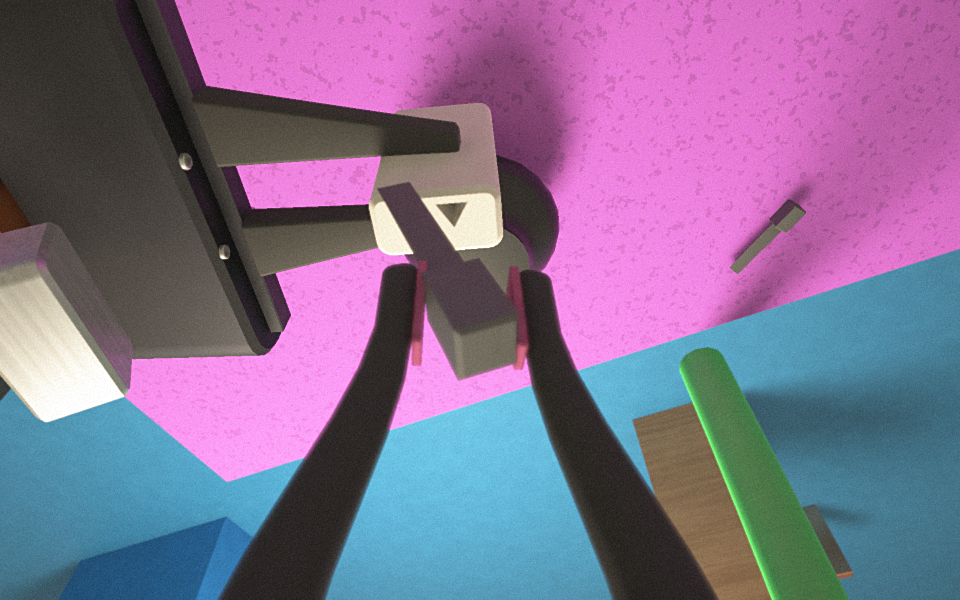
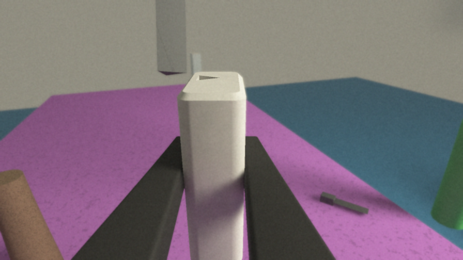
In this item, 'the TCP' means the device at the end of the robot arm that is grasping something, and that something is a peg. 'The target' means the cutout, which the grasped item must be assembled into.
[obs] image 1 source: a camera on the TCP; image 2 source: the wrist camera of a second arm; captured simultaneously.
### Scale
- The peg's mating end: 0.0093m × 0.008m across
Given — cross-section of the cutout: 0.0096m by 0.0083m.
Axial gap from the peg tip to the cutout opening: 4.5 mm
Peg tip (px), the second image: x=170, y=73
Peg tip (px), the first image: x=394, y=193
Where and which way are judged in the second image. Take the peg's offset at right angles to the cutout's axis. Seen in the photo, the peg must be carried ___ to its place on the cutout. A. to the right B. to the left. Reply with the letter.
A
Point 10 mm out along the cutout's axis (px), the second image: x=203, y=50
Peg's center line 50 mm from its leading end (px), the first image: x=452, y=289
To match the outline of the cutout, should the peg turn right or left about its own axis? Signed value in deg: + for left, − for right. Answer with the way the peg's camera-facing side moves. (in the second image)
-2
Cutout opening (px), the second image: x=204, y=77
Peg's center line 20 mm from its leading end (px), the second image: x=168, y=9
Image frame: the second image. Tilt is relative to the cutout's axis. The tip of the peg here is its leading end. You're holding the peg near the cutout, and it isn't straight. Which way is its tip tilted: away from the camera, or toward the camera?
toward
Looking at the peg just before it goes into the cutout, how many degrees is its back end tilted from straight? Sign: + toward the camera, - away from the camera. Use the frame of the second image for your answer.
-19°
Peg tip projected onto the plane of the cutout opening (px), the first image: x=396, y=186
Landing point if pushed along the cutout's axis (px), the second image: x=171, y=87
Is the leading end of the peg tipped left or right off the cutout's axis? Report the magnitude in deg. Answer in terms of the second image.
Left, 2 deg
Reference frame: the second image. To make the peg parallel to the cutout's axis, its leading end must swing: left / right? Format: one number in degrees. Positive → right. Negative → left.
+2
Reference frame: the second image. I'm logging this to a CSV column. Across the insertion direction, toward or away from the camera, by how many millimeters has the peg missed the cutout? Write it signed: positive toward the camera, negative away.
13.3
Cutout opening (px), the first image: x=452, y=211
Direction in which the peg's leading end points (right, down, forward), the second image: [0.01, 1.00, 0.06]
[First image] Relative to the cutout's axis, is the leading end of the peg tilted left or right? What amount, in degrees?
Left, 19 deg
